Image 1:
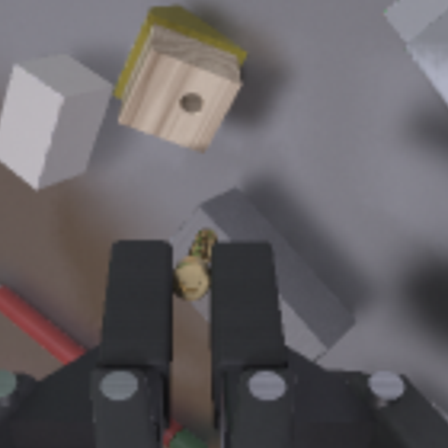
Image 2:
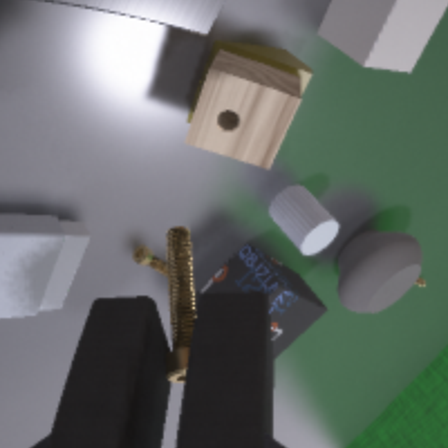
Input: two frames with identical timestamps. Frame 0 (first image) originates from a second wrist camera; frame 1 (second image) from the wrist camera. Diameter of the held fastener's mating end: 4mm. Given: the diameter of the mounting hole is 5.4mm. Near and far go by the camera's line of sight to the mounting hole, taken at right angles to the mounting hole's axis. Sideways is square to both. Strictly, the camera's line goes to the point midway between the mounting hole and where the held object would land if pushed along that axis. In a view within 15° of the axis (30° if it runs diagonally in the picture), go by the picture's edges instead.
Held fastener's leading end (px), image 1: (206, 237)
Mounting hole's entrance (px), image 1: (192, 104)
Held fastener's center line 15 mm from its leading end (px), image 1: (197, 263)
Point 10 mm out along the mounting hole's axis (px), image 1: (192, 125)
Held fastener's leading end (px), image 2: (178, 232)
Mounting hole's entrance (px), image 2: (227, 120)
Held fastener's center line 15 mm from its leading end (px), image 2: (183, 318)
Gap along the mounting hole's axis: 48 mm
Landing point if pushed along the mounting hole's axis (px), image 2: (216, 114)
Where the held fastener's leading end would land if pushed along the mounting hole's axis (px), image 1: (202, 111)
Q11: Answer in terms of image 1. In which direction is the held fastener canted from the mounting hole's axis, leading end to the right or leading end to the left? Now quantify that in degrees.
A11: 7.0 deg right
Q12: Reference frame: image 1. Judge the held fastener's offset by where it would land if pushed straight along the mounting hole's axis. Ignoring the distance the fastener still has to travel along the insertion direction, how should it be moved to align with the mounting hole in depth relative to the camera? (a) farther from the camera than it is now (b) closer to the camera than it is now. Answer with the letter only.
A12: b
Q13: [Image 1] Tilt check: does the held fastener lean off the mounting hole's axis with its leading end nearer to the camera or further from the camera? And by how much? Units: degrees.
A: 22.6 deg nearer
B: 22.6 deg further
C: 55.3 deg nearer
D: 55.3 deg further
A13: B
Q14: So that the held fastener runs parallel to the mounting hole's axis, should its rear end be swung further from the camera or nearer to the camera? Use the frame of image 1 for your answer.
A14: Further
